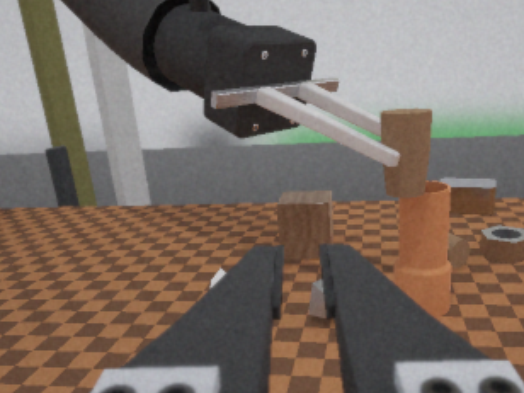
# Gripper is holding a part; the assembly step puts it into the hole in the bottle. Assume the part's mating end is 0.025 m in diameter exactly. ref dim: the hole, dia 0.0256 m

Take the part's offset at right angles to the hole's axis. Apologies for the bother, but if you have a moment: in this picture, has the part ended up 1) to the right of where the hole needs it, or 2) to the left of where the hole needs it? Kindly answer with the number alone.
2
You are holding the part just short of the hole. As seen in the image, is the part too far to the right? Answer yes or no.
No
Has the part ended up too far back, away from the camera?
No
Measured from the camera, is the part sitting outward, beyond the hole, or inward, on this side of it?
Inward
